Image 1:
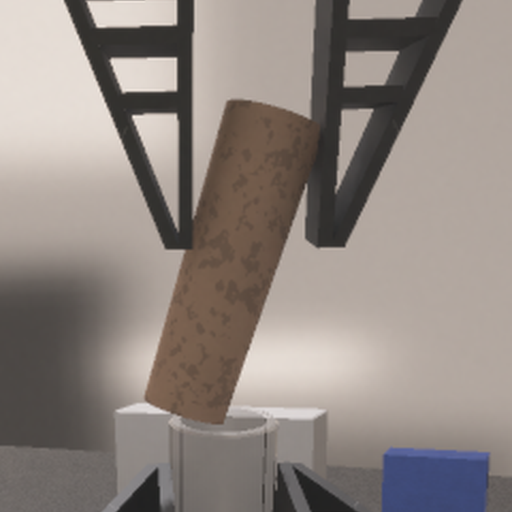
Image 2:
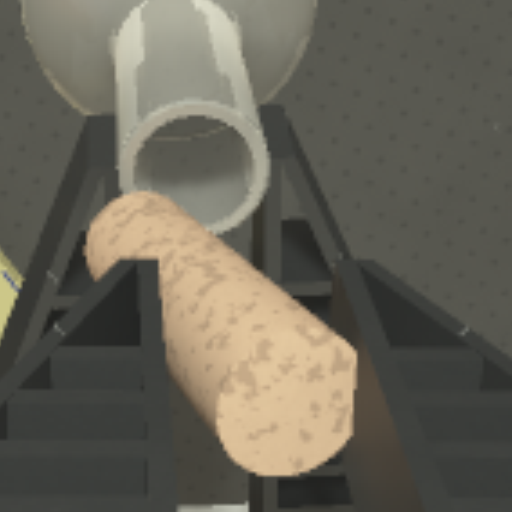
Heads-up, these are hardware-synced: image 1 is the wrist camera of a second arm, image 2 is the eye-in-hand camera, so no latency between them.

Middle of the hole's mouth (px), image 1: [223, 419]
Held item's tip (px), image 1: [183, 410]
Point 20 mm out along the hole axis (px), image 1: [225, 288]
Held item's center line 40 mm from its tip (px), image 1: [271, 128]
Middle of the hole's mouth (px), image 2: [194, 172]
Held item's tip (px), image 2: [138, 244]
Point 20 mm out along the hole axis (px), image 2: [205, 252]
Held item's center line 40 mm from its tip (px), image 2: [285, 396]
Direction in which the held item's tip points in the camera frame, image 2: [-0.30, -0.34, 0.89]
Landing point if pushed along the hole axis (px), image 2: [137, 231]
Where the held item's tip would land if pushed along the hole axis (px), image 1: [183, 433]
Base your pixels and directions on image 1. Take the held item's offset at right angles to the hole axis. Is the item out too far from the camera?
No
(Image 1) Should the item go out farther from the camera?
Yes
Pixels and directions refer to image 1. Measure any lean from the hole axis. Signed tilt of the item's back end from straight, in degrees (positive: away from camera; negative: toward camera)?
+7°
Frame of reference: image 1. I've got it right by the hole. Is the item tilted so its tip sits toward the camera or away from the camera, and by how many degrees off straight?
Tip toward the camera, 7°
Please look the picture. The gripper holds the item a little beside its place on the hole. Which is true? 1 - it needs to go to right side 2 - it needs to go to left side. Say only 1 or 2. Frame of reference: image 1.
1
